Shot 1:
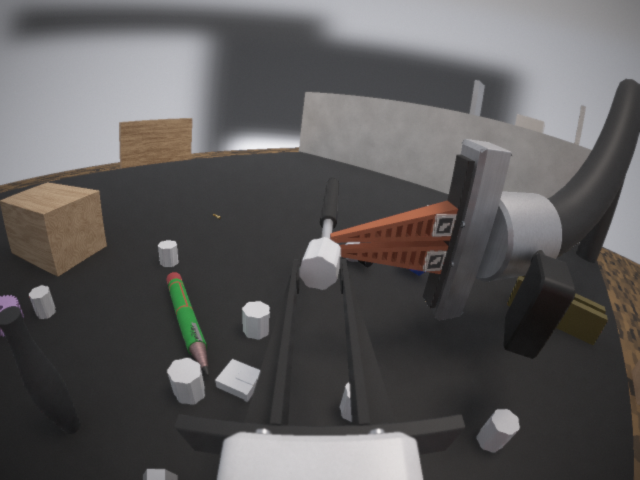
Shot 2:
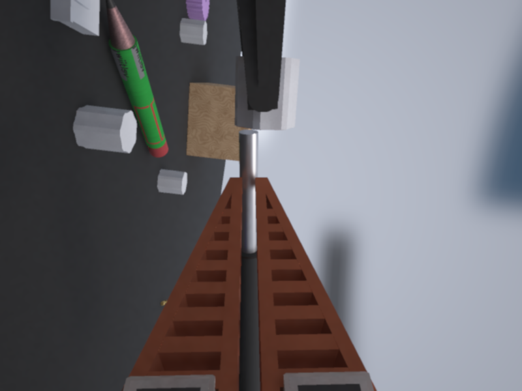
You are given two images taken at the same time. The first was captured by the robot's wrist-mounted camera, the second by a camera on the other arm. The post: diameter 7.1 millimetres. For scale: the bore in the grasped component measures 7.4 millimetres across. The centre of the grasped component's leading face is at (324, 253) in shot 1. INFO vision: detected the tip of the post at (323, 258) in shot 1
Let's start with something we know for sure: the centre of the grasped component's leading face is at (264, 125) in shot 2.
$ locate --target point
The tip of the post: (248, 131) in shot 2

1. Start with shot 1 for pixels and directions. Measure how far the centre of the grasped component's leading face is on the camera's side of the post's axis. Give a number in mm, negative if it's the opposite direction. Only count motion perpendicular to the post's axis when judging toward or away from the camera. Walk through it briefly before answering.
Shot 1: leading end at (324, 253), post at (323, 258)
Shot 2: leading end at (264, 125), post at (248, 131)
Let g be the gap along the axis, d the offset away from shot 1's camera, and s the offset to the right in shot 1
s ≈ -0.3 mm
In shot 1 it looks -3.5 mm out along the axis: 0.54 g + 0.84 d = -3.5
In shot 2 it looks 2.3 mm out along the axis: 0.97 g + 0.01 d - 0.25 s = 2.3
Solving: g = 2.4 mm, d = -5.7 mm
=> 5.7
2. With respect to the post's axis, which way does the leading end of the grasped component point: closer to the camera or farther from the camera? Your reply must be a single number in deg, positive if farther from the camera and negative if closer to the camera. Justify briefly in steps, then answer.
Leading end at (324, 253)
20 mm back along its center line: (318, 270)
If it were straight, that would be at (321, 272)
The difference has a component of 0.8 px closer to the camera
At about 1.48 px/mm, that's 0.8 / 1.48 = 0.5 mm
Its tail end leans asin(0.5 / 20) = 1° that way, so its leading end points farther from the camera
=> 1
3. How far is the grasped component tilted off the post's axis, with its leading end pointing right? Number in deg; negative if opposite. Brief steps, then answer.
Leading end at (324, 253)
20 mm back along its center line: (318, 270)
If it were straight, that would be at (321, 272)
The difference has a component of 3.1 px left
At about 1.82 px/mm, that's 3.1 / 1.82 = 1.7 mm
Its tail end leans asin(1.7 / 20) = 5° that way, so its leading end points right
=> 5
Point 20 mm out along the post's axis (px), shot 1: (321, 277)
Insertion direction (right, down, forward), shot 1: [0.08, -0.49, 0.87]
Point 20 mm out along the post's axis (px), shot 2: (248, 73)
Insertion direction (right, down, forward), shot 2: [-0.01, 0.91, 0.42]
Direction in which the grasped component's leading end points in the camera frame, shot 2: [-0.04, 0.94, 0.34]
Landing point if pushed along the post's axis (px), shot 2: (264, 132)
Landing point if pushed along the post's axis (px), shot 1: (324, 251)
